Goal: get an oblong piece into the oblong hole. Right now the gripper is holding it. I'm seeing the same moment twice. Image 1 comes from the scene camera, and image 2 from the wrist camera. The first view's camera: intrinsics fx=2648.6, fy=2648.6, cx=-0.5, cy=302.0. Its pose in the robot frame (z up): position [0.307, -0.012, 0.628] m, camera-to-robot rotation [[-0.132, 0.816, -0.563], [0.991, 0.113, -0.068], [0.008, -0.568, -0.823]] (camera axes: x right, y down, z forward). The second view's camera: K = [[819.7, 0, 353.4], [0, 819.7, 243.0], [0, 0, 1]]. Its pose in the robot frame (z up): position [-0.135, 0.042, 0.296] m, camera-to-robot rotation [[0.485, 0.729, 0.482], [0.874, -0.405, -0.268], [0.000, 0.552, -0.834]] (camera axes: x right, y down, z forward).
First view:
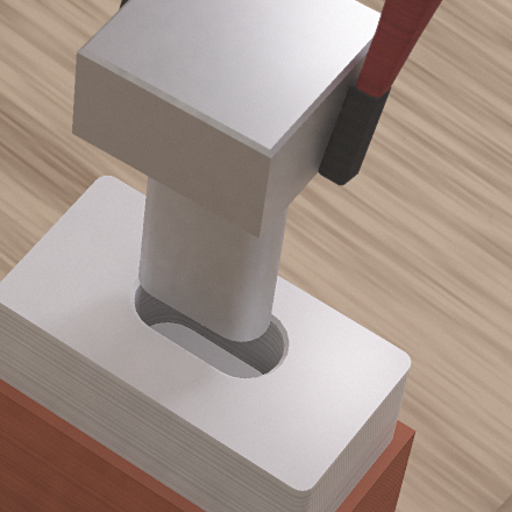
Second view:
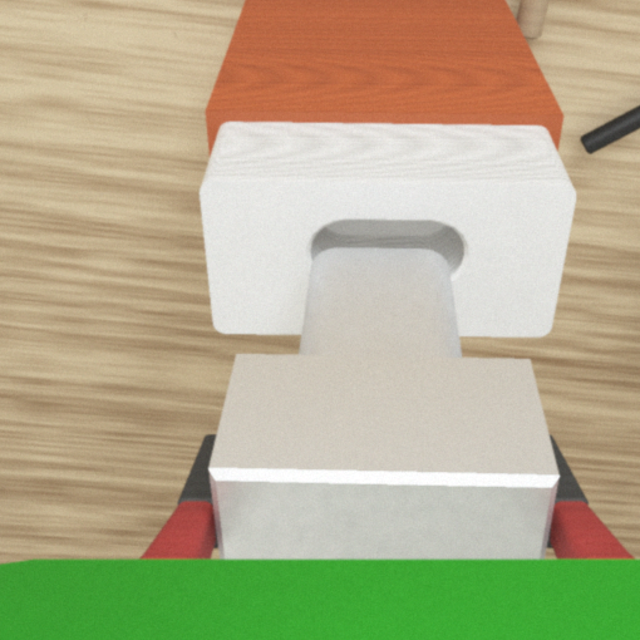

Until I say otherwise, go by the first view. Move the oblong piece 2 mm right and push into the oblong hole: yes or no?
No. Swing the oblong piece's rear end 3° toward the camera, pivoting on its leading end. Then make that move, and guide it straight in.
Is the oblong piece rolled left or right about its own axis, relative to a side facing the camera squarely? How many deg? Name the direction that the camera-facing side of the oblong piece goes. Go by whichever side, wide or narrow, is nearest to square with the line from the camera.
Left, 28°
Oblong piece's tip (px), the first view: [204, 296]
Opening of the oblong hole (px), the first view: [209, 320]
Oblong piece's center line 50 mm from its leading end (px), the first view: [222, 149]
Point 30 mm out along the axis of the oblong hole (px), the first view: [219, 242]
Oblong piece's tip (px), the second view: [380, 273]
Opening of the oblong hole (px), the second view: [387, 255]
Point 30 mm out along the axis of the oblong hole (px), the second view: [392, 335]
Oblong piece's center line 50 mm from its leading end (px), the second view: [380, 422]
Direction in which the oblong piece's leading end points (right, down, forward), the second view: [0.03, -0.51, 0.86]
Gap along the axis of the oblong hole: 8 mm
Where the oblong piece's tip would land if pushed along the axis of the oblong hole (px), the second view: [379, 255]
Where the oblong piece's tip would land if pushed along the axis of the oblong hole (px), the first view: [201, 315]
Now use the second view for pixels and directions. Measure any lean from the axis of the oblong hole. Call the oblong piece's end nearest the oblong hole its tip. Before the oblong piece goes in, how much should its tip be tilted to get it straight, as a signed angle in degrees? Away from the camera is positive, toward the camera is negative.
-3°
